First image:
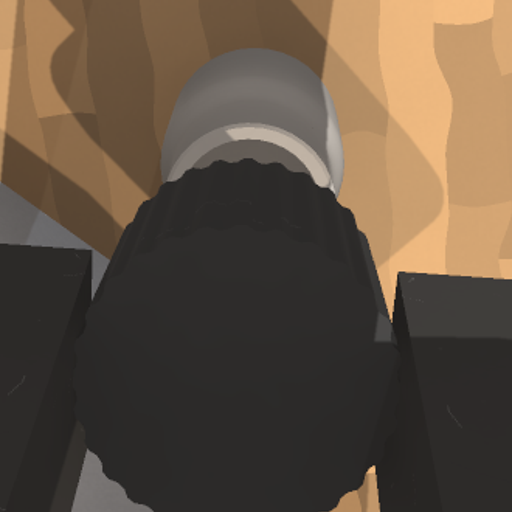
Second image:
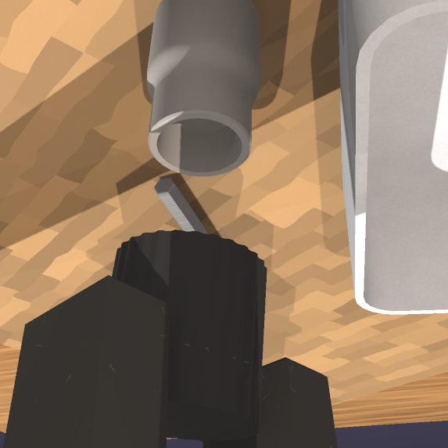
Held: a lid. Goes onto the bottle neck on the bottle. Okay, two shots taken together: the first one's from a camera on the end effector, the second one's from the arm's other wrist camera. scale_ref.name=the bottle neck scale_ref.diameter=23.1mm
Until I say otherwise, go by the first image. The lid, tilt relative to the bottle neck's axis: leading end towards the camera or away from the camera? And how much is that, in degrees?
away, 5 degrees

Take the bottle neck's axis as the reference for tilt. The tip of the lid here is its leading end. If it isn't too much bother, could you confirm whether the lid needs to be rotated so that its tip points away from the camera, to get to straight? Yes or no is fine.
No

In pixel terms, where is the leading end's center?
(243, 288)

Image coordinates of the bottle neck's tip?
(249, 207)

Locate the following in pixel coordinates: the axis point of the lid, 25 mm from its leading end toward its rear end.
(237, 369)

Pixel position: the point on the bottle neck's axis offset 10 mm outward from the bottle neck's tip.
(247, 232)

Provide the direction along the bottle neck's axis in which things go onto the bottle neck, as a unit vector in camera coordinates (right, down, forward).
[0.03, -0.30, 0.95]

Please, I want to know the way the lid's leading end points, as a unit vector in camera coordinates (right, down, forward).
[0.03, -0.22, 0.97]

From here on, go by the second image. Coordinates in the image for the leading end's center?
(190, 266)

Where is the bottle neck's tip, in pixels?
(199, 146)

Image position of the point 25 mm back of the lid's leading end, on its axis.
(174, 397)

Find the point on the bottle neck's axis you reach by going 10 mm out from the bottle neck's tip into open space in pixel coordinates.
(197, 183)

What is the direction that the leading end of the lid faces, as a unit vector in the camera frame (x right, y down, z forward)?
[0.11, -0.84, 0.54]

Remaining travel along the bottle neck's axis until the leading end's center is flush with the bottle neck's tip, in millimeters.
29.5 mm

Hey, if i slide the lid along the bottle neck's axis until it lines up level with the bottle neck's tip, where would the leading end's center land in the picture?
(198, 147)

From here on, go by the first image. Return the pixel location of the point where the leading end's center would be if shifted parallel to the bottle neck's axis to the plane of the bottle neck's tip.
(249, 204)
